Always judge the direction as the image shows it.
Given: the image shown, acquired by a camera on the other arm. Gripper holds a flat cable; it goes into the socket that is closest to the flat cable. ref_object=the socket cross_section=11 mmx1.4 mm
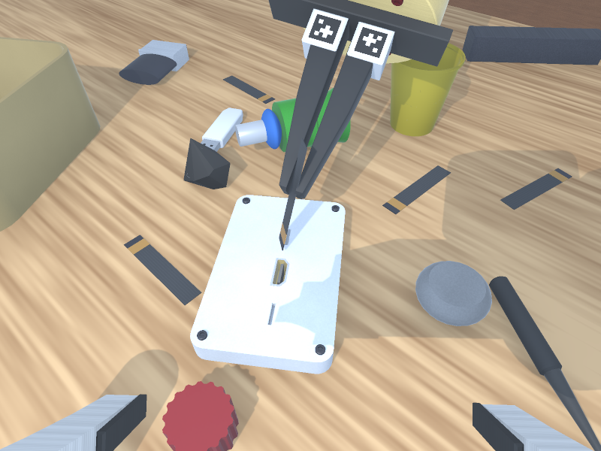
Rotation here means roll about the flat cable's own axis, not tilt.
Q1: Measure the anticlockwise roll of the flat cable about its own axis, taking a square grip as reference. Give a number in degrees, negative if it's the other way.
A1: 29
